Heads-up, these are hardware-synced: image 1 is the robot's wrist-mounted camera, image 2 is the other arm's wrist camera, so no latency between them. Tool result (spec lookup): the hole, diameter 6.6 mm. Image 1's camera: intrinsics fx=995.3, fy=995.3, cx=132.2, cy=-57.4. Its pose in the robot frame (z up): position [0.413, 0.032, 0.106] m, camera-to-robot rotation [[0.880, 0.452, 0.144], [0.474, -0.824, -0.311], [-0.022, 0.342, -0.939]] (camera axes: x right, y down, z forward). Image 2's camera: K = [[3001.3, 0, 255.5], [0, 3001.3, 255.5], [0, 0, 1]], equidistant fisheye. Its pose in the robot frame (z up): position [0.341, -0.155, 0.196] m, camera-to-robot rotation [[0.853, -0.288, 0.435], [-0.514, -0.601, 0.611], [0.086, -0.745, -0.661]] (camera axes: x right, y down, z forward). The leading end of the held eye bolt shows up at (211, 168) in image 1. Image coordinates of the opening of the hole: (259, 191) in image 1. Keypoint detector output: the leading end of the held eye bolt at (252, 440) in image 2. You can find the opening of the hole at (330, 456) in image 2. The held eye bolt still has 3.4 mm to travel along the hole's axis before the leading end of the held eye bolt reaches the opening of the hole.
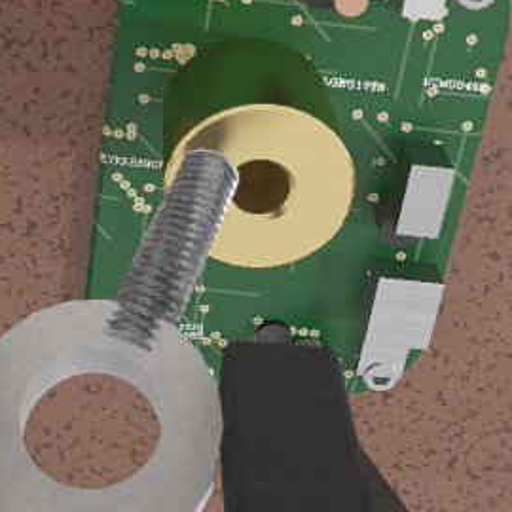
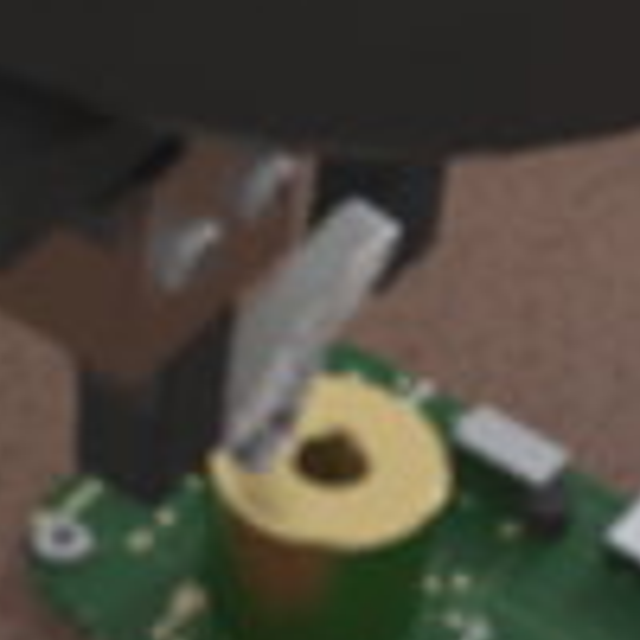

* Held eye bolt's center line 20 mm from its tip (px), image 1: (132, 338)
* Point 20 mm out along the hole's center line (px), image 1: (282, 327)
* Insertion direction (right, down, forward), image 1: [0.02, -0.34, 0.94]
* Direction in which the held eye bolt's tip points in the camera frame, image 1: [0.39, -0.55, 0.74]
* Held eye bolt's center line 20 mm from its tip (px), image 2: (282, 360)
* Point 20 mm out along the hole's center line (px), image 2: (356, 279)
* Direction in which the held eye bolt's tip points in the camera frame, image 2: [-0.11, 0.36, 0.93]
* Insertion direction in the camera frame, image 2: [-0.09, 0.75, 0.66]
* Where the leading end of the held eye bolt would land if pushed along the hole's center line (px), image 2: (249, 469)
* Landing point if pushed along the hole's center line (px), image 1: (209, 150)
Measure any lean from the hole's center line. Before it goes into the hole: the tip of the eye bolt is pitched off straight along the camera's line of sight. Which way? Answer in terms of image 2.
Away from the lens
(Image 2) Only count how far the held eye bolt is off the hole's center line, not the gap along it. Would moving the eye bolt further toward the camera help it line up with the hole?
No
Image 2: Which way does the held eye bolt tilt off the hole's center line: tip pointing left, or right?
Left
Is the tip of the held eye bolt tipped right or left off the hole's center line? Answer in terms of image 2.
Left
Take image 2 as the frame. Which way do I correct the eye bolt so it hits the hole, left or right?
right
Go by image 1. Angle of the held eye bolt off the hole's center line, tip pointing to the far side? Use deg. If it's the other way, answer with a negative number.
-13
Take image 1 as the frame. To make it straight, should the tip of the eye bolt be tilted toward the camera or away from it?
The tip should be tilted 13° away from the camera.
